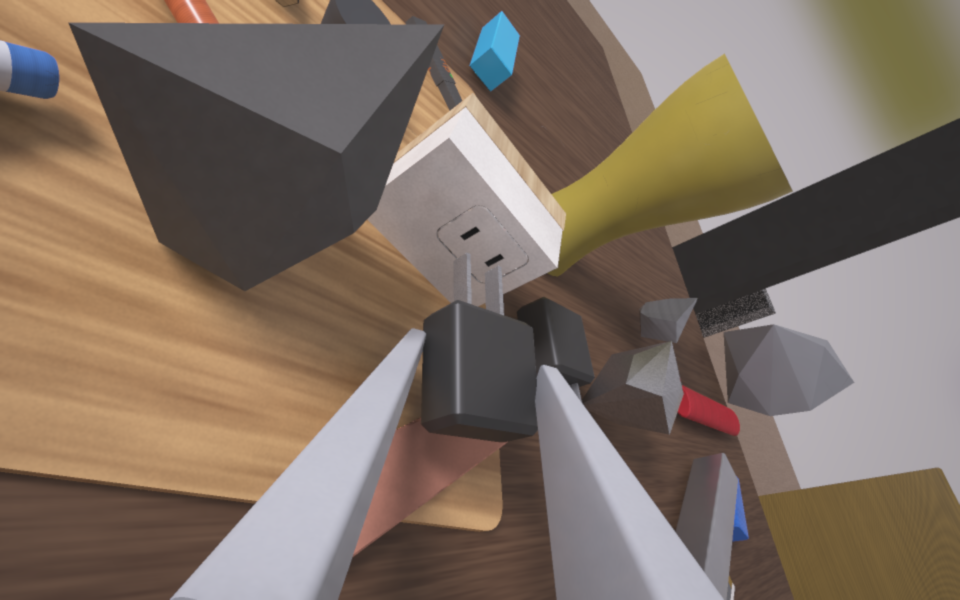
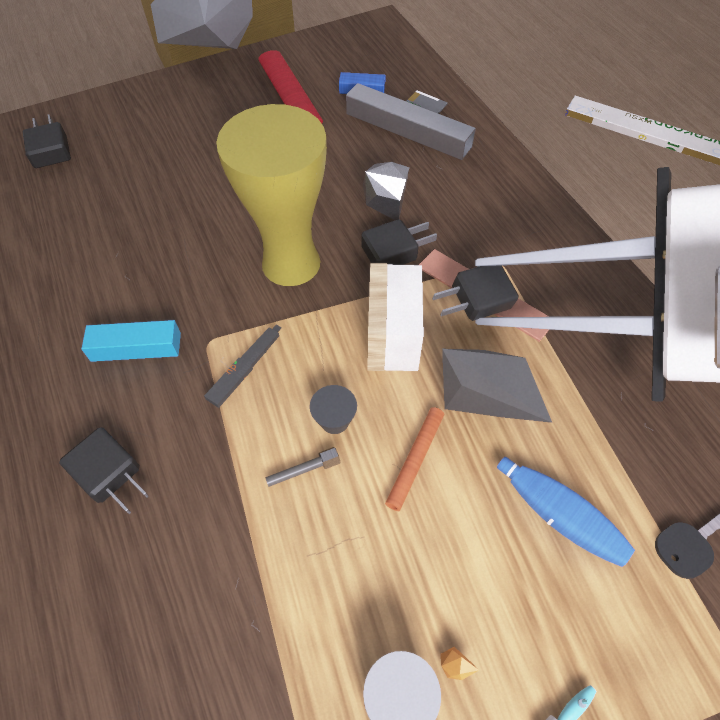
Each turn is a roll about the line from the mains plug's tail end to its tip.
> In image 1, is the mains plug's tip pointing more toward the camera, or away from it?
Away

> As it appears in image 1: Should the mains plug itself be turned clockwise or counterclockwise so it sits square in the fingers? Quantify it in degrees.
Counterclockwise, 30.8°

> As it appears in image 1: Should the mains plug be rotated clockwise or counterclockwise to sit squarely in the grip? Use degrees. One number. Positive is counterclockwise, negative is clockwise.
30.8

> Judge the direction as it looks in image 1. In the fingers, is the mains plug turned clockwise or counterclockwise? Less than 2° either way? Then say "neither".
Clockwise

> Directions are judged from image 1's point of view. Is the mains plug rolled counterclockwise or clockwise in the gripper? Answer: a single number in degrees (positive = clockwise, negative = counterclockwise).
30.8
